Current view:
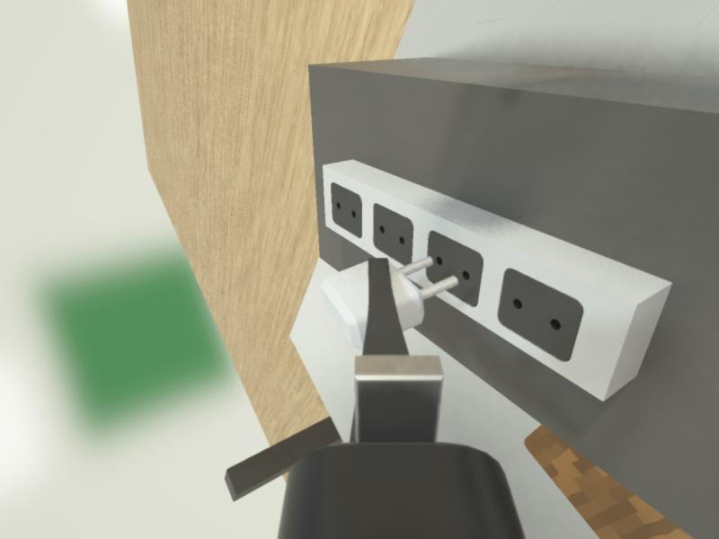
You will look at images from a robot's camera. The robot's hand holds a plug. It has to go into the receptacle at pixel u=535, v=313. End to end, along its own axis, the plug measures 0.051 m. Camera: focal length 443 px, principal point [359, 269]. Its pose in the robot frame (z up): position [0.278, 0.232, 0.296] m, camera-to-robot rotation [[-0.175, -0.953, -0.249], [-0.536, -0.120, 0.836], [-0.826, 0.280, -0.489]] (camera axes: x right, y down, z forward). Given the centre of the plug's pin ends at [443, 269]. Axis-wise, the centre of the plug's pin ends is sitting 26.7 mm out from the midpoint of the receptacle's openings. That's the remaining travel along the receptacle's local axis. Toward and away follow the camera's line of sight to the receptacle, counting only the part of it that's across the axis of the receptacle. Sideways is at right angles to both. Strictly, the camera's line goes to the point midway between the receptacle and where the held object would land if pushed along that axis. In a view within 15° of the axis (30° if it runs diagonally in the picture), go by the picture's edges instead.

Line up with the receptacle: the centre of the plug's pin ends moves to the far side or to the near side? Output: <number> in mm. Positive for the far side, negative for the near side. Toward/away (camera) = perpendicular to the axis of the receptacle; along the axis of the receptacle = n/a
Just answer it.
-10.5
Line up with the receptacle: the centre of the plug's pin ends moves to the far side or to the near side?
near side
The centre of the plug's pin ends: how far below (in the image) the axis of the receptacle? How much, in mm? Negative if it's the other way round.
-33.1
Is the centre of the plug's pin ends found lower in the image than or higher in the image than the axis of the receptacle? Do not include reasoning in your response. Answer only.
higher
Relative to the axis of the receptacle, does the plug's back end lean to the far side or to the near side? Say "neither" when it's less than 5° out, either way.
far side
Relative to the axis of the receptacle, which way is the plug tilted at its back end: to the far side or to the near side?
far side
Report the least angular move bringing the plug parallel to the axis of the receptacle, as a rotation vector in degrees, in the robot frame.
[13, 7, 0]
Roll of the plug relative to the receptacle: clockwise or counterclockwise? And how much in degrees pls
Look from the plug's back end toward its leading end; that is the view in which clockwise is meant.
0°
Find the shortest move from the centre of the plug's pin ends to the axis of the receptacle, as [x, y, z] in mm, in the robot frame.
[-24.6, -24.6, 0.0]
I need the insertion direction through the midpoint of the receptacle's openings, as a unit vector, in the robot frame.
[0.00, 0.00, -1.00]
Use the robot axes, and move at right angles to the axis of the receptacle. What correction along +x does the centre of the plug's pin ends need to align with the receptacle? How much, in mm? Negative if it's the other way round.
-24.6
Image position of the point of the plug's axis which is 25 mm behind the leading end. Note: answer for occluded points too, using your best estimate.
[392, 291]
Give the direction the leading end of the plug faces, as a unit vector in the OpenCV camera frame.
[0.90, -0.36, 0.26]
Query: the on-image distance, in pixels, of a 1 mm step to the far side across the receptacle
1.8
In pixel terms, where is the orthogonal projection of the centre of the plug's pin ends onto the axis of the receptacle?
[493, 335]
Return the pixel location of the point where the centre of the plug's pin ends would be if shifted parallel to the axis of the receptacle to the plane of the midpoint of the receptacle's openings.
[485, 253]
